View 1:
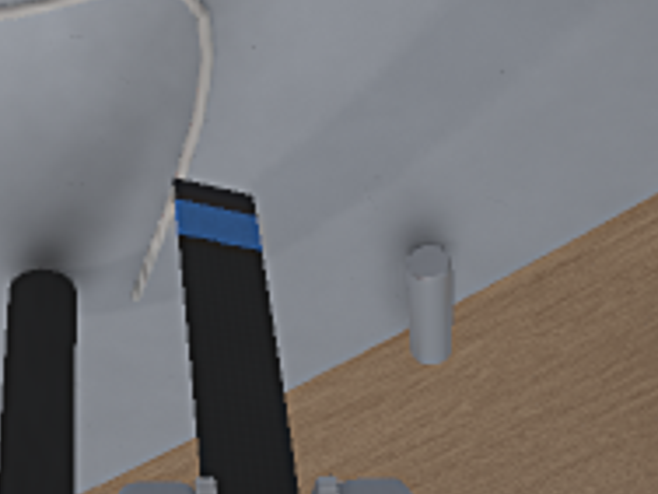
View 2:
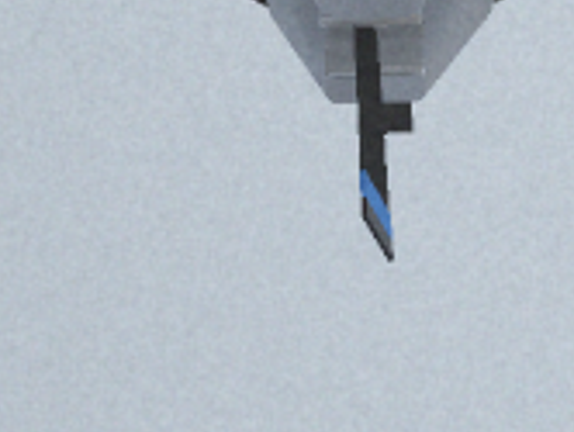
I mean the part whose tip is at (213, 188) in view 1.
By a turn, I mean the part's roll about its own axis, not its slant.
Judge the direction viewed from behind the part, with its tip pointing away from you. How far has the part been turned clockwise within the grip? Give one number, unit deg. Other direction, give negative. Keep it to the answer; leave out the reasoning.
19
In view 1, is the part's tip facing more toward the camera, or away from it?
away
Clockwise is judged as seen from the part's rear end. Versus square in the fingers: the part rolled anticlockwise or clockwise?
clockwise
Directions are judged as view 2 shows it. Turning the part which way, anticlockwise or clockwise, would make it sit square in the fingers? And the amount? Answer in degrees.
clockwise, 19°
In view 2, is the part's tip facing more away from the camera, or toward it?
toward
